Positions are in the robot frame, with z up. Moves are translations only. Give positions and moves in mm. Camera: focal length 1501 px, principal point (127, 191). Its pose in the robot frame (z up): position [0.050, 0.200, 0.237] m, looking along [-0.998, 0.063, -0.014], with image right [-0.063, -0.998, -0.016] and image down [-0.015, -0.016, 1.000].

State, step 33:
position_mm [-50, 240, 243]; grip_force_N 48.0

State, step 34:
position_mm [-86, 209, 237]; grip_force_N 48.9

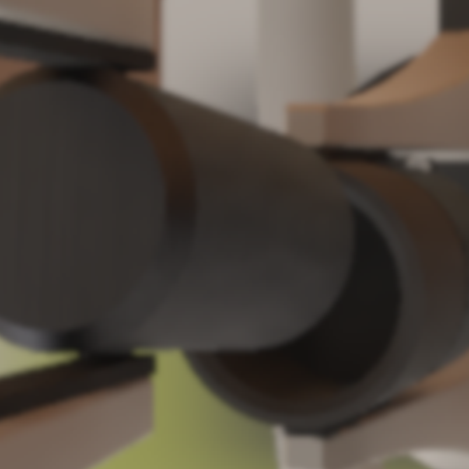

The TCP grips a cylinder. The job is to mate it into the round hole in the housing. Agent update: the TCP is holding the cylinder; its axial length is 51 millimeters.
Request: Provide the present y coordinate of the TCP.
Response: 209 mm

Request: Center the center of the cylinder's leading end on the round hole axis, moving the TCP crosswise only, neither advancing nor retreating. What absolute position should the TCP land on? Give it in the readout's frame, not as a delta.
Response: [-86, 209, 244]

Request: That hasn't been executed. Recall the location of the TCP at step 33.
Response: [-50, 240, 243]
